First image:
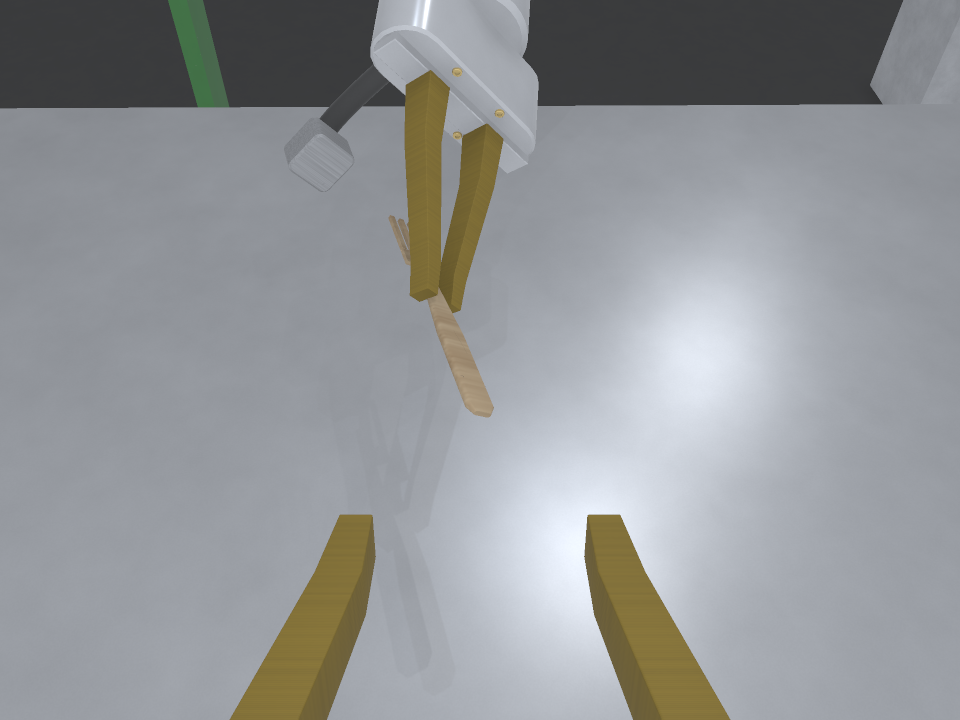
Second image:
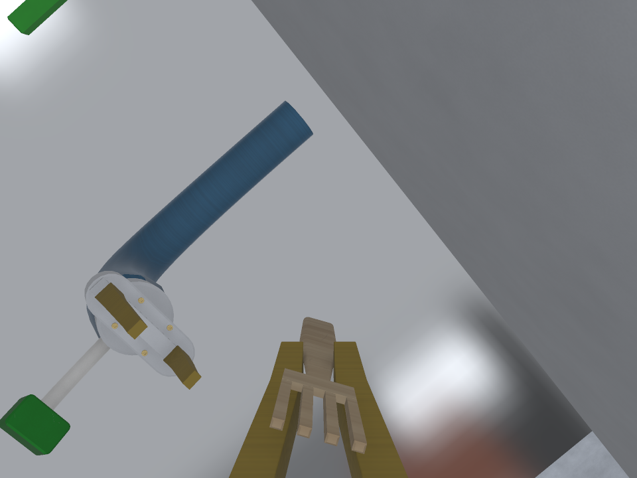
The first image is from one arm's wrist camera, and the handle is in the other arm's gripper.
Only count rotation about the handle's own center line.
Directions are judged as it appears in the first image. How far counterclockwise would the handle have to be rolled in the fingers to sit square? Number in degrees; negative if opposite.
-16
